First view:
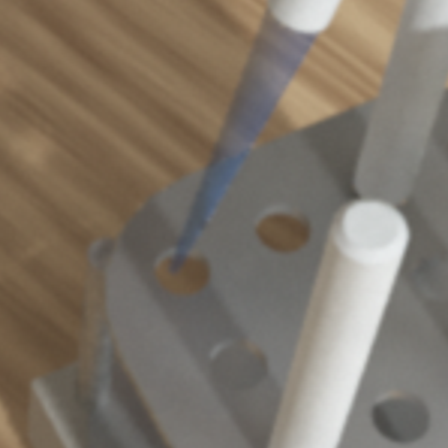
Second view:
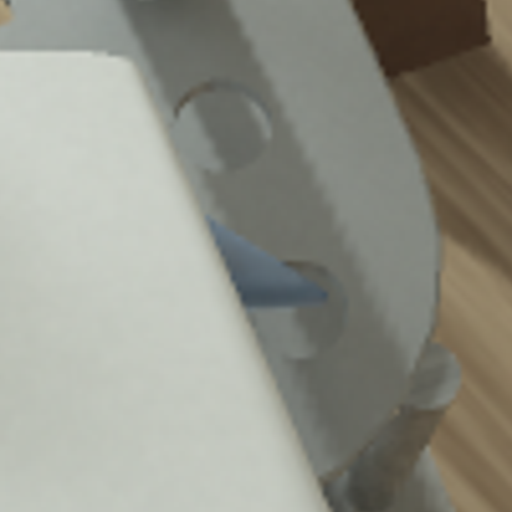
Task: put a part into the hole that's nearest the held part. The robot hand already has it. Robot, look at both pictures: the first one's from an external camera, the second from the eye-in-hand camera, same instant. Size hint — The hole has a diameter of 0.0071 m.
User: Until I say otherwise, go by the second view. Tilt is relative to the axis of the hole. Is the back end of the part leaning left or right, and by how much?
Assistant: Left, 12.5°

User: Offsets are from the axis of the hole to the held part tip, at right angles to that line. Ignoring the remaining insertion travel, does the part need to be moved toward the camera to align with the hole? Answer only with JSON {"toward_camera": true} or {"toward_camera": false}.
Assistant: {"toward_camera": true}

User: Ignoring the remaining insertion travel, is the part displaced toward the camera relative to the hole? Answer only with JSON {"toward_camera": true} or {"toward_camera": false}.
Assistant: {"toward_camera": false}

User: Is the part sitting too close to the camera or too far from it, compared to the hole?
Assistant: Too far

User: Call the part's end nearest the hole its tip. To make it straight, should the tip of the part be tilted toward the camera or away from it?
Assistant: The tip should be tilted 16.7° toward the camera.

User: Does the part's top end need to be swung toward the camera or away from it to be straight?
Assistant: The top end needs to be swung away from the camera.

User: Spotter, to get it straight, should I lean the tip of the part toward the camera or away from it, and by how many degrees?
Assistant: Toward the camera, 16.7°

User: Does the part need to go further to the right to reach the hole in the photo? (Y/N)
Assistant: N
